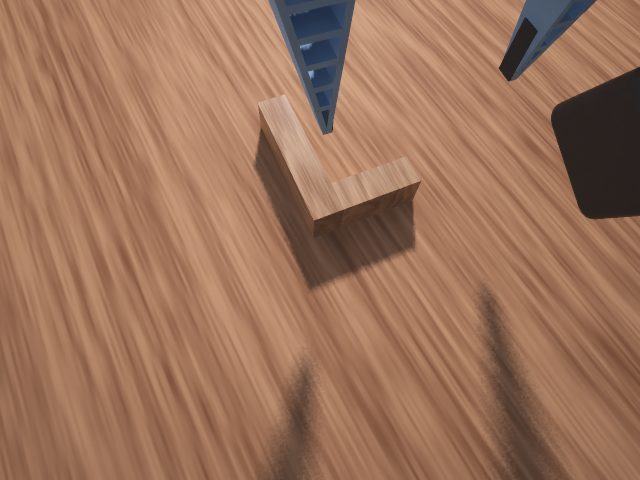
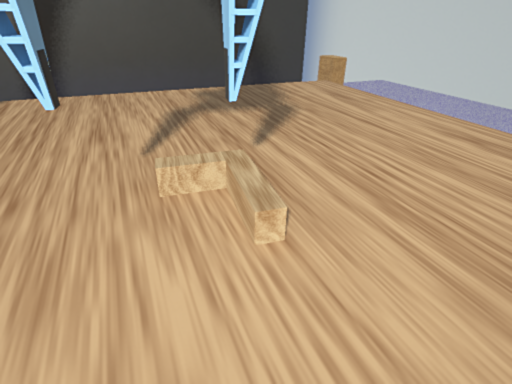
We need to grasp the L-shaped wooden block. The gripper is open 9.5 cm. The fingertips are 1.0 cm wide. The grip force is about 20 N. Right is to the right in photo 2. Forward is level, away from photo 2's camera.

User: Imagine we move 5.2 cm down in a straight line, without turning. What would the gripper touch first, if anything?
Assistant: The L-shaped wooden block
